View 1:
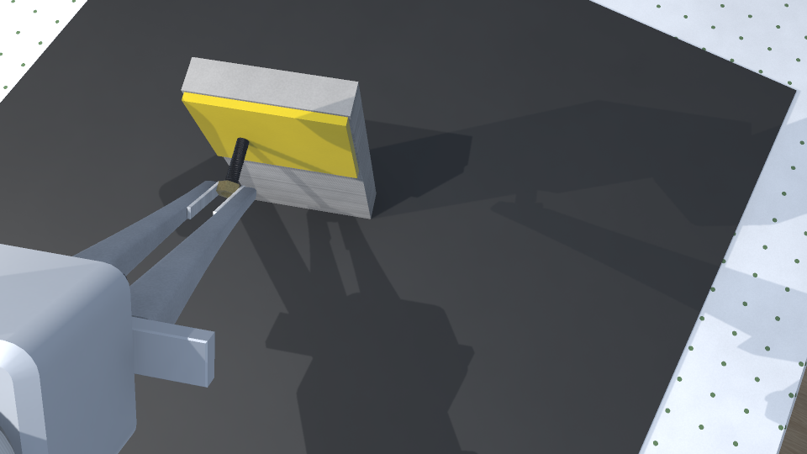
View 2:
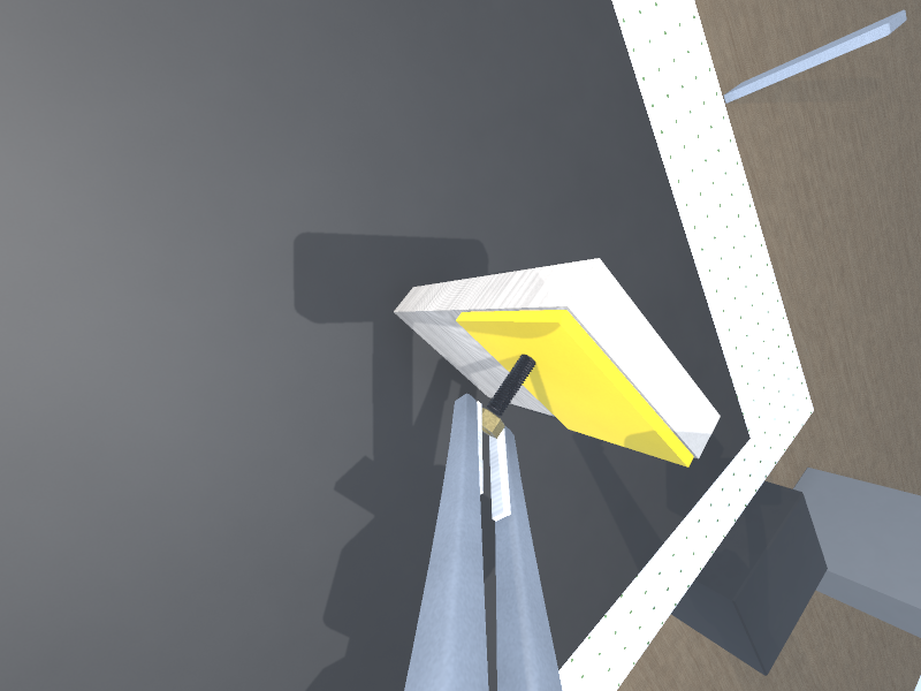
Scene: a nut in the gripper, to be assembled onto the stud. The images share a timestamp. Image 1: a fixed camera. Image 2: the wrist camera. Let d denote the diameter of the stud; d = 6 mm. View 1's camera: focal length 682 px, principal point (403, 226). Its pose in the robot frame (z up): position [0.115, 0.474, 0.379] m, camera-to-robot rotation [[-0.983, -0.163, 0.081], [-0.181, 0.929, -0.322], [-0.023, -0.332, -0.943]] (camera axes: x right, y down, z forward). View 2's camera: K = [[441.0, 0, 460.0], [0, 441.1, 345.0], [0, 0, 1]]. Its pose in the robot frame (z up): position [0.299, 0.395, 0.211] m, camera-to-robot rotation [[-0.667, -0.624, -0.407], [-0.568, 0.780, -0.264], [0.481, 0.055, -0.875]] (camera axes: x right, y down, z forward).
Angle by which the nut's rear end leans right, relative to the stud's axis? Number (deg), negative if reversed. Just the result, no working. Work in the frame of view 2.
0

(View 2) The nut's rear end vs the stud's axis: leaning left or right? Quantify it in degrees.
0 degrees

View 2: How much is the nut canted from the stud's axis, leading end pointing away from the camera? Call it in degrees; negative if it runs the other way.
0
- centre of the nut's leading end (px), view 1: (230, 184)
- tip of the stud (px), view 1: (231, 181)
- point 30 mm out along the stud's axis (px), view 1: (213, 242)
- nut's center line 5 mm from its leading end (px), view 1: (227, 194)
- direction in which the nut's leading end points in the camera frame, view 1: [0.18, -0.93, 0.32]
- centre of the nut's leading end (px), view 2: (491, 415)
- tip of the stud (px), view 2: (494, 411)
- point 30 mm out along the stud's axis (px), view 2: (439, 492)
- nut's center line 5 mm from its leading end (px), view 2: (482, 428)
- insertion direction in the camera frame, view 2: [0.57, -0.78, 0.26]
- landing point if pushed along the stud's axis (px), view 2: (494, 411)
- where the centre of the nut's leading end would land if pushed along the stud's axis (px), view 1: (231, 181)
